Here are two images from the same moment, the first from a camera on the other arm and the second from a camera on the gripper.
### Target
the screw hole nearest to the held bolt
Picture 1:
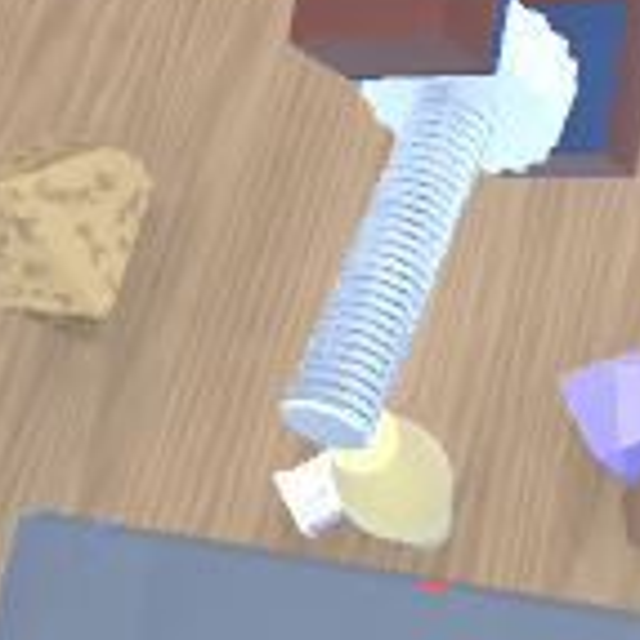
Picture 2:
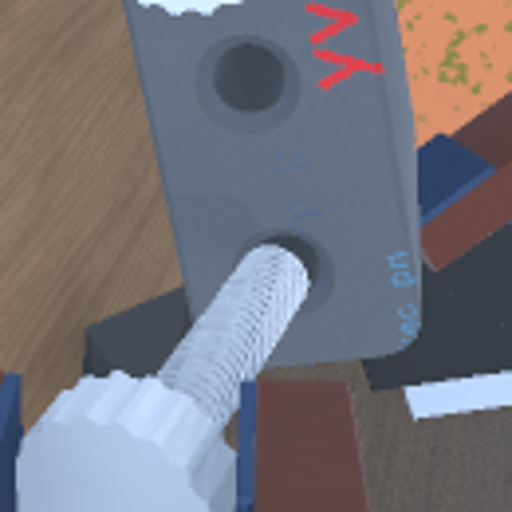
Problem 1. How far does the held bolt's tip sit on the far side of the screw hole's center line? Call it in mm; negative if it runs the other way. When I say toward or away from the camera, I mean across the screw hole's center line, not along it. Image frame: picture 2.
-6.5
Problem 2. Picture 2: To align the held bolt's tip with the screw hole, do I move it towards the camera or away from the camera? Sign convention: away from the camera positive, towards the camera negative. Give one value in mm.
+6.5
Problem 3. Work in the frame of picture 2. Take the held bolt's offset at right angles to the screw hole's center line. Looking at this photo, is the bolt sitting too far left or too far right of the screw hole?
It's sitting too far left.
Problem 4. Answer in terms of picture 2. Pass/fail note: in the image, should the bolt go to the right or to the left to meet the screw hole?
To the right
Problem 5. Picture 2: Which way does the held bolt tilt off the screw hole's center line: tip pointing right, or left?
Right
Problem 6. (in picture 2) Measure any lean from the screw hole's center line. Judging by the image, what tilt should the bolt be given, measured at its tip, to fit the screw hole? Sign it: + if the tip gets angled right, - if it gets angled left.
-14.9°
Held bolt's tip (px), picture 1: [323, 428]
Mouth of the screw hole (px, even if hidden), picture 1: [228, 556]
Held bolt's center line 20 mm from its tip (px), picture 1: [405, 231]
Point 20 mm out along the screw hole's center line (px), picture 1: [282, 327]
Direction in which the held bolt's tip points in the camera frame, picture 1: [-0.30, 0.86, -0.40]
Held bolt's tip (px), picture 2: [275, 276]
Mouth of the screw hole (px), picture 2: [284, 274]
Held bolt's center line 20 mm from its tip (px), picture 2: [204, 380]
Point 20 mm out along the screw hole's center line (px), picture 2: [269, 374]
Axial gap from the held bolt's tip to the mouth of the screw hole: 11.6 mm
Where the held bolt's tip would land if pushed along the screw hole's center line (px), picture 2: [283, 224]
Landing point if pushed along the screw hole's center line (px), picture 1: [292, 566]
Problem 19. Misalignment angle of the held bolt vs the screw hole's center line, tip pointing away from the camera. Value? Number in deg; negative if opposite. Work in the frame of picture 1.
-11.9
